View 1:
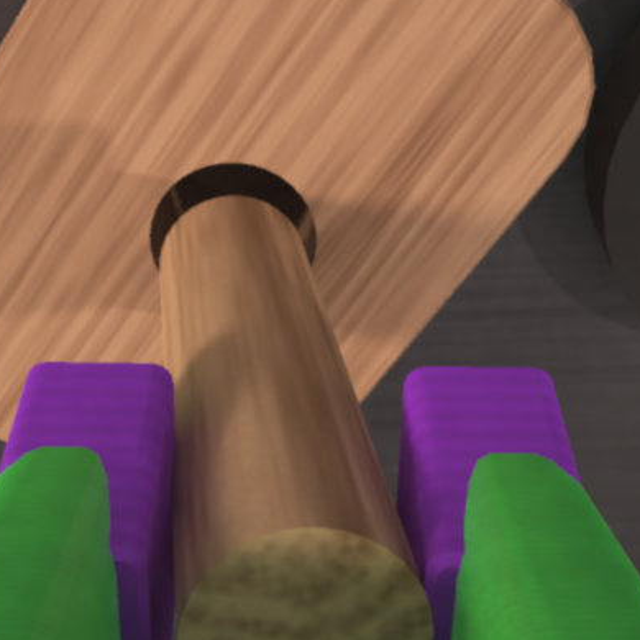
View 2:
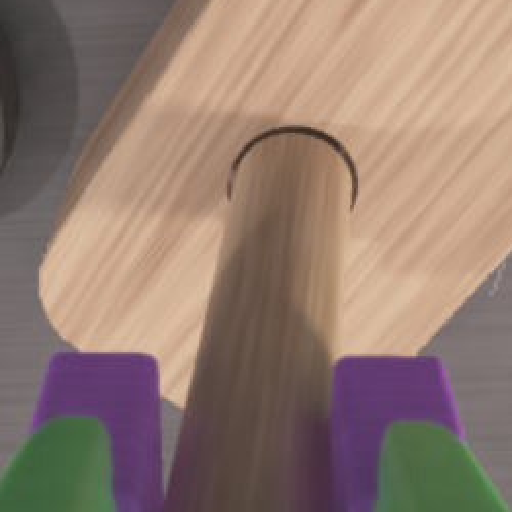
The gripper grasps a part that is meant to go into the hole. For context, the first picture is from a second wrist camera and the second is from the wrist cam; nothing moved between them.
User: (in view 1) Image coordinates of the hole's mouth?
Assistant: (233, 240)
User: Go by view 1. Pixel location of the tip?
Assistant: (232, 266)
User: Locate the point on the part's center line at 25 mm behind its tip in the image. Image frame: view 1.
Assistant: (254, 377)
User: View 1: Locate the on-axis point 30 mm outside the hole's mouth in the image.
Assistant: (215, 421)
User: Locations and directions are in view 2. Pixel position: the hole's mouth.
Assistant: (292, 188)
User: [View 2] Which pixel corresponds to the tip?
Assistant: (293, 185)
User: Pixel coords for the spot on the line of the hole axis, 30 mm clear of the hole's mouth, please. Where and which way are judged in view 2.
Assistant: (303, 329)
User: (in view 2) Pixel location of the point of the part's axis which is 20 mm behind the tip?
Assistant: (277, 296)
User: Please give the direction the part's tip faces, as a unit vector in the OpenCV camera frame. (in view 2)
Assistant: [0.13, -0.65, 0.75]
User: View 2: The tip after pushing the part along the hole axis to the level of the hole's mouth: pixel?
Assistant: (292, 176)
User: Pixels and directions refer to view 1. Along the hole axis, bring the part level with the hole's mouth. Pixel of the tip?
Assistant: (234, 255)
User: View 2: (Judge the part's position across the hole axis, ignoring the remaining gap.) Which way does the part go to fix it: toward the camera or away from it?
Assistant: Away from the camera, 1.4 mm.
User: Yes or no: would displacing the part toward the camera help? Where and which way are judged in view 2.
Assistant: No
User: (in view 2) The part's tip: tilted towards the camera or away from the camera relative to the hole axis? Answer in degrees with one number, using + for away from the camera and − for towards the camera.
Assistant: -7
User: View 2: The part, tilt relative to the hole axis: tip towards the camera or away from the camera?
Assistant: Towards
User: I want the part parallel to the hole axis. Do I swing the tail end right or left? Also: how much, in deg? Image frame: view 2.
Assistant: 7° right
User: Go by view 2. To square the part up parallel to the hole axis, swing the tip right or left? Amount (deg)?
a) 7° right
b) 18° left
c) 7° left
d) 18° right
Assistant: c
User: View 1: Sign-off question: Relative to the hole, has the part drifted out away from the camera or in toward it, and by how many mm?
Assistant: Out away from the camera, 1.3 mm
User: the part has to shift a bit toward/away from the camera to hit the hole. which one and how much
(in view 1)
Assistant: toward, 1.3 mm
